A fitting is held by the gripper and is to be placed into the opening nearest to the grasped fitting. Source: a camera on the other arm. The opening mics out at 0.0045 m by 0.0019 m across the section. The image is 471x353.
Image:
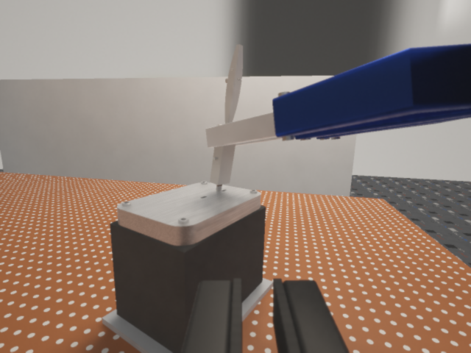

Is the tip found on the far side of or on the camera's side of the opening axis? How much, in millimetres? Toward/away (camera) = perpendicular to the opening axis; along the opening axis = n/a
Hard to tell from this view: probably between 5.0 mm to the camera's side and 6.0 mm to the far side. A closer look or another angle would help.
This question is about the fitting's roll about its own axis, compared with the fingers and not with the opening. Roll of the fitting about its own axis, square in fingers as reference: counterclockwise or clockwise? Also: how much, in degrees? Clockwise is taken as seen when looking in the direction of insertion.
Unclear from this view: probably between 41 degrees clockwise and 28 degrees counterclockwise. I'd look again from closer, or from another side.
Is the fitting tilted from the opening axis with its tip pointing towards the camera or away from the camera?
Away
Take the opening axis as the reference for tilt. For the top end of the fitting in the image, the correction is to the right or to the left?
left
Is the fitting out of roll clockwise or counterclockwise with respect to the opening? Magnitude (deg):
Hard to tell from this view: probably between 40 degrees clockwise and 29 degrees counterclockwise. A closer look or another angle would help.
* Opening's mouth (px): [223, 190]
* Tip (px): [218, 191]
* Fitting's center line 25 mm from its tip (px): [224, 151]
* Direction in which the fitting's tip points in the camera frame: [-0.15, 0.96, 0.25]
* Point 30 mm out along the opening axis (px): [224, 142]
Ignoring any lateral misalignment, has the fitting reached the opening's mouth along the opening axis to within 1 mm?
Yes
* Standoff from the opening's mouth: 0.3 mm
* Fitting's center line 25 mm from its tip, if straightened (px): [218, 150]
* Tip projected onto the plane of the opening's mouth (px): [218, 191]
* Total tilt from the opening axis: 8 degrees
